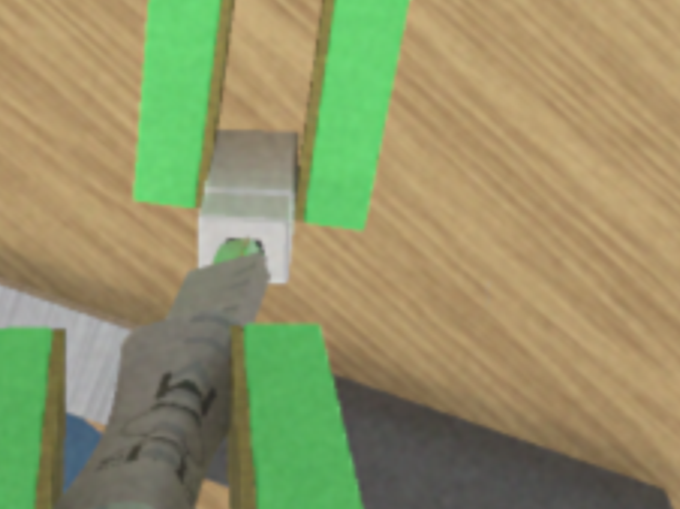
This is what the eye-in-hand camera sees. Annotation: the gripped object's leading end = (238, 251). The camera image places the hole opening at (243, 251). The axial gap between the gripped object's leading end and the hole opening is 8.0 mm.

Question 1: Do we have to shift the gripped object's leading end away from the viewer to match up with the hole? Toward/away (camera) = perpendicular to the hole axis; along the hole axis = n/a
yes
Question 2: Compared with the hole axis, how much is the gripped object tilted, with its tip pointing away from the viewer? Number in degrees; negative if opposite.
-1
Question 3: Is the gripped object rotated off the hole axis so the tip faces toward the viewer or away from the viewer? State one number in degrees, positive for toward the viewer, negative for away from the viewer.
1
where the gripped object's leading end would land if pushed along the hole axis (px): (244, 215)
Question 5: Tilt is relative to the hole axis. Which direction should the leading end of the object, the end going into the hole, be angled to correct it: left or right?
left
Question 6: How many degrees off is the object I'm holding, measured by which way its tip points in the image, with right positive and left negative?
7°
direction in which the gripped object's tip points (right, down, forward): [0.13, -0.23, 0.96]
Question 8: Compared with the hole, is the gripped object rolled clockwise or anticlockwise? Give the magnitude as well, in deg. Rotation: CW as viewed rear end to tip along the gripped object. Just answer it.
22 degrees anticlockwise
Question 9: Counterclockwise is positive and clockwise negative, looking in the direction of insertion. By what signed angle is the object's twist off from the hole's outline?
+22°
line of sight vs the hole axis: 27 degrees
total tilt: 7 degrees
